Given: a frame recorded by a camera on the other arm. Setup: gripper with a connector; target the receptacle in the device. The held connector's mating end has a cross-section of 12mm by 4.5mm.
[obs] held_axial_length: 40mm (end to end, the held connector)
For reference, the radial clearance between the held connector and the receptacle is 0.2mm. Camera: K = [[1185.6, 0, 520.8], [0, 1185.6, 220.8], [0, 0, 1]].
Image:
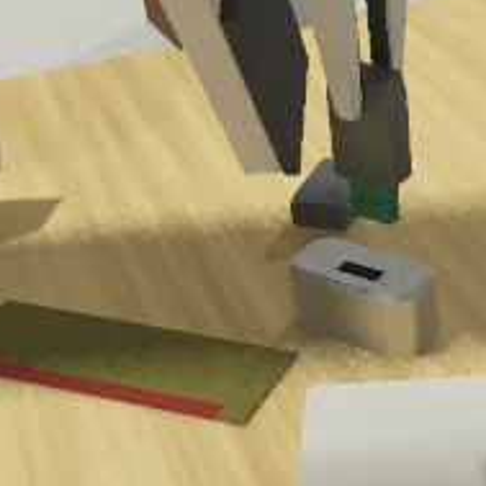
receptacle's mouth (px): (360, 271)
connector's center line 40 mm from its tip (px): (365, 72)
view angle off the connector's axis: 60 degrees
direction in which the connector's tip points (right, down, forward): [0.00, 0.86, 0.51]
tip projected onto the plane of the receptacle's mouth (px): (379, 255)
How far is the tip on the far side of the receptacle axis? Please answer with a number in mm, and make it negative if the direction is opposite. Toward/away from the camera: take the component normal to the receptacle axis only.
+6.4
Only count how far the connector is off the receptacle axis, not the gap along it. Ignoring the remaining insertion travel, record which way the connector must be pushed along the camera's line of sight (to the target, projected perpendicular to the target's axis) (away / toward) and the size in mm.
Toward, 6.4 mm
